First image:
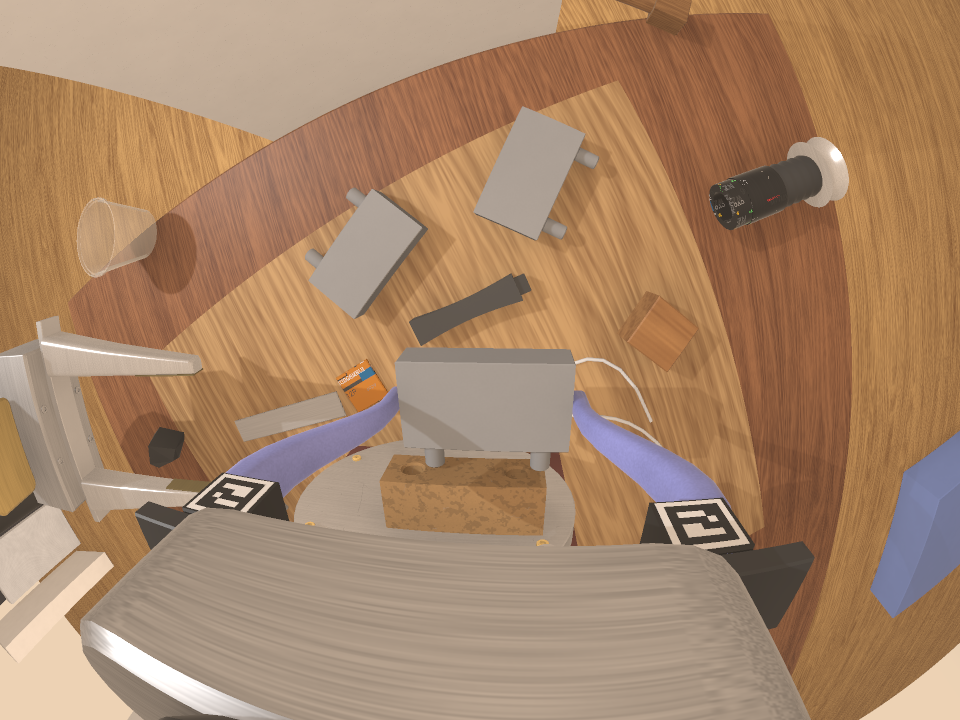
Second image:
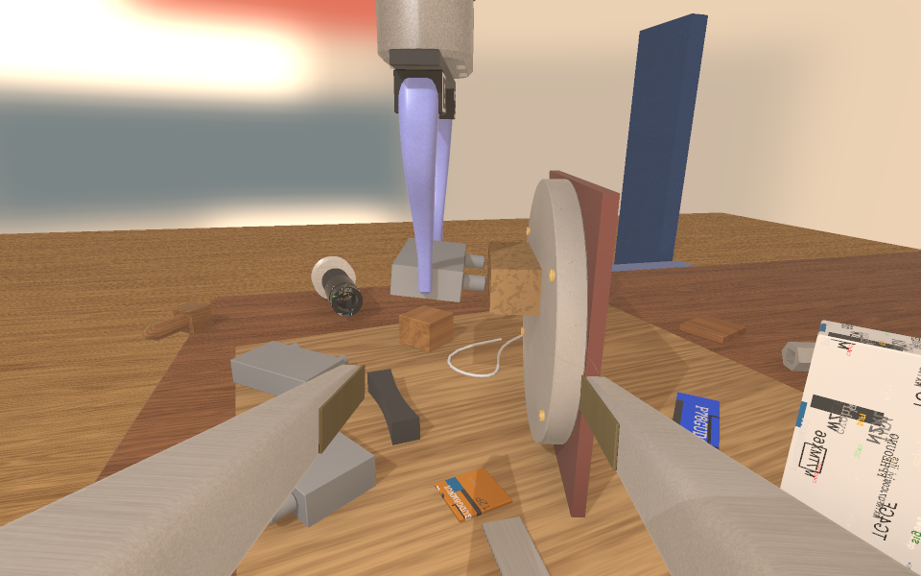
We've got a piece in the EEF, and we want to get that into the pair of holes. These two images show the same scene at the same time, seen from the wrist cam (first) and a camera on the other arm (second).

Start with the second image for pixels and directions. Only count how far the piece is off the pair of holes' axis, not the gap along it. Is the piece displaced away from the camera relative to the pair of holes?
Yes

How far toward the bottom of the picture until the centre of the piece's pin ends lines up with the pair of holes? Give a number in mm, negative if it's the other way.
1

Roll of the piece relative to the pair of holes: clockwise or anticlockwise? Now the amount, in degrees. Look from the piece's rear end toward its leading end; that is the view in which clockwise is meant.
clockwise, 1°

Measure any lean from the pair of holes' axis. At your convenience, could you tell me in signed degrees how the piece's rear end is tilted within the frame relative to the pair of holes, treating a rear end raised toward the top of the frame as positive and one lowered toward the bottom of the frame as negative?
+5°

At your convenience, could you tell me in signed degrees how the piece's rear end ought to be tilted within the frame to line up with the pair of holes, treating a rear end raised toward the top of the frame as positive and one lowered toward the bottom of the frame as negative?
-5°

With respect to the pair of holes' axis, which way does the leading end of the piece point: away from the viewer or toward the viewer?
away

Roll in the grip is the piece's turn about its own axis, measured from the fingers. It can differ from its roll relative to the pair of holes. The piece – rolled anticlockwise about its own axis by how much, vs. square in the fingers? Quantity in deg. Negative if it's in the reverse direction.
0
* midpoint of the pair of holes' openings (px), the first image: [464, 471]
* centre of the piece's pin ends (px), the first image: [487, 465]
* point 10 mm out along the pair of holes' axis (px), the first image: [463, 450]
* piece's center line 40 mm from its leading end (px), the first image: [485, 378]
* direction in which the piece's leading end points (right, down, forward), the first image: [0.02, 0.94, 0.35]
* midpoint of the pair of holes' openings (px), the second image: [489, 274]
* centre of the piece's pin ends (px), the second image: [484, 272]
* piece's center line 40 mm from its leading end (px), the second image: [416, 264]
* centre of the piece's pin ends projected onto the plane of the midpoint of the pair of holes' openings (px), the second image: [488, 272]
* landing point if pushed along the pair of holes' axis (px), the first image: [487, 469]
